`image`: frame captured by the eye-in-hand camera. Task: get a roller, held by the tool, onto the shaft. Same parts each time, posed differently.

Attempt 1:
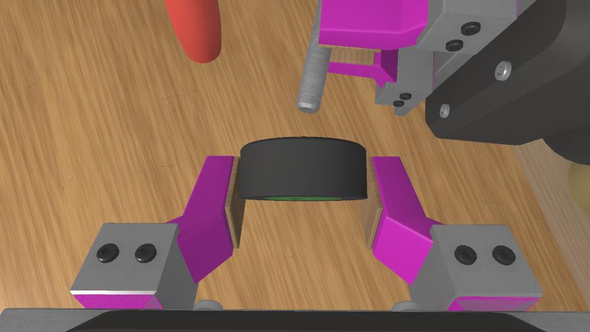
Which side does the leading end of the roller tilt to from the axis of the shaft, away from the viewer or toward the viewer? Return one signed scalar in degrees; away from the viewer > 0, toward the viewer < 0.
0
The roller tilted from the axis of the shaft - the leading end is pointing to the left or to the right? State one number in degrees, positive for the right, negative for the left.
-12
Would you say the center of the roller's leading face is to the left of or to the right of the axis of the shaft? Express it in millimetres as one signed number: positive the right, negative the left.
1.4
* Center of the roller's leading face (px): [303, 149]
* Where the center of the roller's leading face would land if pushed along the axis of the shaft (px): [311, 110]
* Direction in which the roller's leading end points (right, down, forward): [0.00, -0.99, 0.14]

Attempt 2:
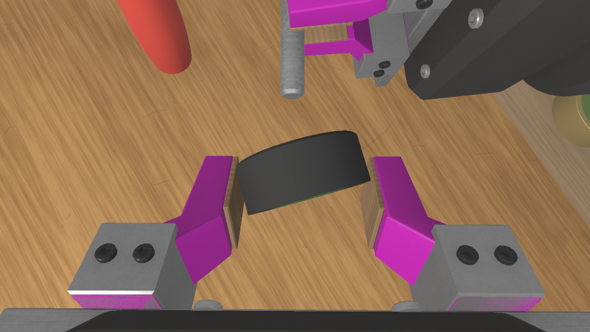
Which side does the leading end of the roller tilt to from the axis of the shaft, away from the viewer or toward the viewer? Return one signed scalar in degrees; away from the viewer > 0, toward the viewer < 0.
-1
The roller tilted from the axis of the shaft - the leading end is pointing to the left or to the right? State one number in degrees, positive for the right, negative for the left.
-16
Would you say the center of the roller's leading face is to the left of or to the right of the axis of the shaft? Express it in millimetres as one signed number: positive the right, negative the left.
1.3
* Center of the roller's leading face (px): [296, 151]
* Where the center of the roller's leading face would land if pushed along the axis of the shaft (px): [296, 96]
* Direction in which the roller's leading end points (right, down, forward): [-0.27, -0.96, 0.12]

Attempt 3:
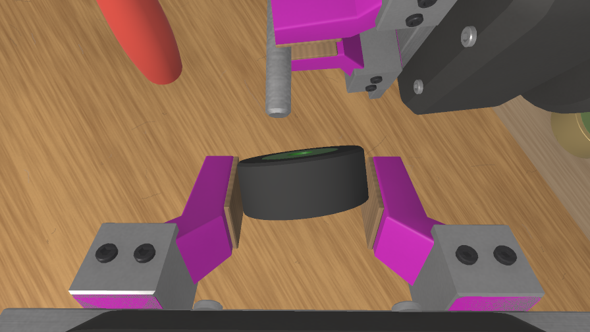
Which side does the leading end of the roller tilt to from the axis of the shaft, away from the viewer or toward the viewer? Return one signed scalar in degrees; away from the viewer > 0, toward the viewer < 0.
-14
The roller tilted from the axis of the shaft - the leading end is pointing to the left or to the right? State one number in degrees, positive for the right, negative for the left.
-8
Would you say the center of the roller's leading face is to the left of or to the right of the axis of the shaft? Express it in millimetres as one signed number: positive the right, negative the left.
6.4
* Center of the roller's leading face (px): [299, 153]
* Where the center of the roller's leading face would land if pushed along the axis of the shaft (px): [299, 117]
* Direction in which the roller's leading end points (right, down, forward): [-0.13, -0.99, -0.11]

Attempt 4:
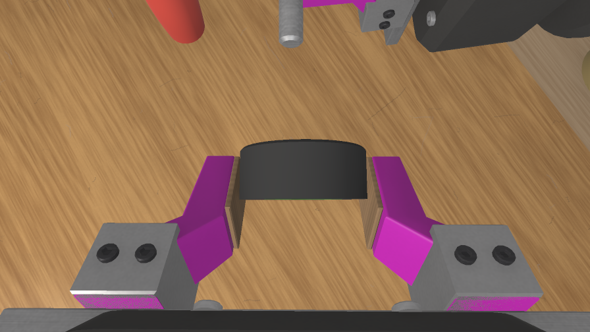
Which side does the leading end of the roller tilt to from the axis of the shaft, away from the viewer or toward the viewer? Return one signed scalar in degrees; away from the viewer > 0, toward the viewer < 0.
1
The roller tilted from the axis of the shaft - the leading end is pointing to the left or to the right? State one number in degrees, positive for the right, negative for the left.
0
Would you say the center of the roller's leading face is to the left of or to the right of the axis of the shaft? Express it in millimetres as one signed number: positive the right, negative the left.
3.6
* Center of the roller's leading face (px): [302, 150]
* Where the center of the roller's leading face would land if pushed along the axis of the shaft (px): [302, 43]
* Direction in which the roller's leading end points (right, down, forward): [0.00, -0.99, 0.11]

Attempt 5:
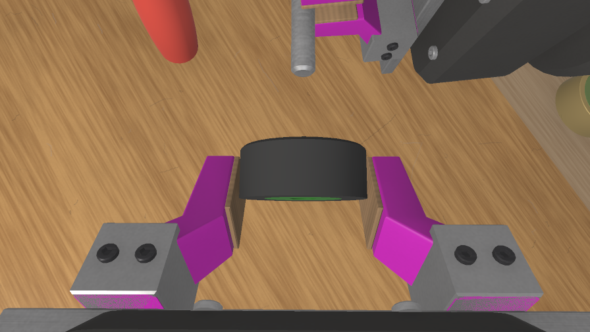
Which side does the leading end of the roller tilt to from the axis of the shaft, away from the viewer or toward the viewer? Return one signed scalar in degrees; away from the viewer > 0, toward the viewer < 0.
0
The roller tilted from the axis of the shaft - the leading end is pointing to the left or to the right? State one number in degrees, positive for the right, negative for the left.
0
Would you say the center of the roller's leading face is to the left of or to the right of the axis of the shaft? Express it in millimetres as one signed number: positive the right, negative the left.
0.0
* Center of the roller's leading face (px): [303, 149]
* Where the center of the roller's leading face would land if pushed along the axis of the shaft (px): [303, 73]
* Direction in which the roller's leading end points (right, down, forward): [0.00, -0.99, 0.14]

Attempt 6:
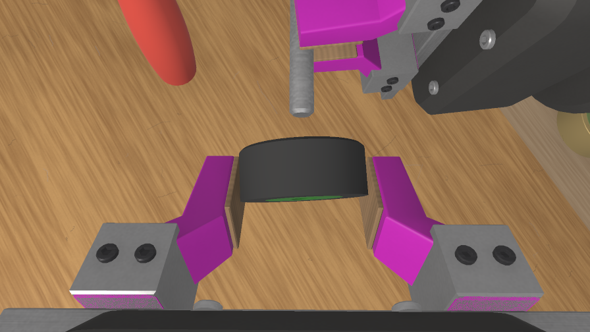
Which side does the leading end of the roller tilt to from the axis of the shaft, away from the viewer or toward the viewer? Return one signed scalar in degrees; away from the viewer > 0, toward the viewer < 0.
0
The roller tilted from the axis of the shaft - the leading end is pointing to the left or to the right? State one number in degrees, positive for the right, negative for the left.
-3
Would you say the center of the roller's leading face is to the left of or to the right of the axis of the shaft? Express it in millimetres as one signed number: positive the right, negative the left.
0.0
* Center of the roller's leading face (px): [301, 149]
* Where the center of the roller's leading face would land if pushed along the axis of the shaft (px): [301, 115]
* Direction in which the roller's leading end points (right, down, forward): [-0.05, -0.99, 0.14]

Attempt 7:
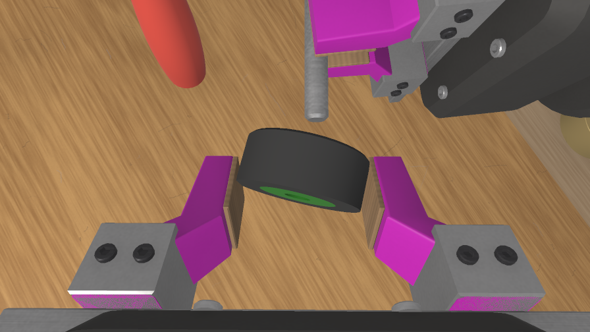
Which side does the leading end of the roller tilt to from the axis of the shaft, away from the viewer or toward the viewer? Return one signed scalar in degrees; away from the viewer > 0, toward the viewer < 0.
4
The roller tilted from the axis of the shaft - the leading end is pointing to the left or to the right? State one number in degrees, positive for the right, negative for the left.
13
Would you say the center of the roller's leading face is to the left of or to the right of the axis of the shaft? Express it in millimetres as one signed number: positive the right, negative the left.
-2.4
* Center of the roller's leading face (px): [308, 150]
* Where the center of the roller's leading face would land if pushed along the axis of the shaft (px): [308, 117]
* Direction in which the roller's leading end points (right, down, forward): [0.24, -0.95, 0.19]

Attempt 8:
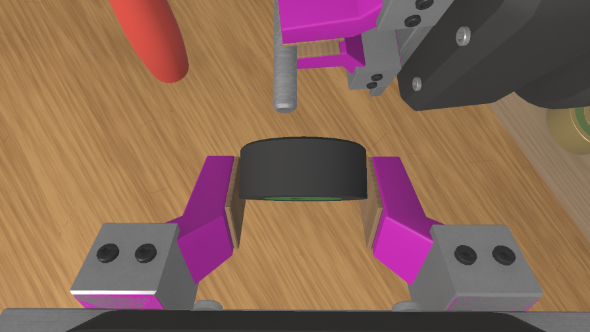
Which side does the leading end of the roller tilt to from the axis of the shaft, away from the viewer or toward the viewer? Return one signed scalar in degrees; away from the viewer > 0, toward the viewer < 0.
0
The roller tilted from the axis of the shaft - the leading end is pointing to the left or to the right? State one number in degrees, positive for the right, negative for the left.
0
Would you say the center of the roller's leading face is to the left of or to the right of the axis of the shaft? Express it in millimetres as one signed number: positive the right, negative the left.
5.7
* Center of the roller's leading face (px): [303, 149]
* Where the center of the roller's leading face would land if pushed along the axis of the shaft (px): [303, 108]
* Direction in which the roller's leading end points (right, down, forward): [0.00, -0.99, 0.14]
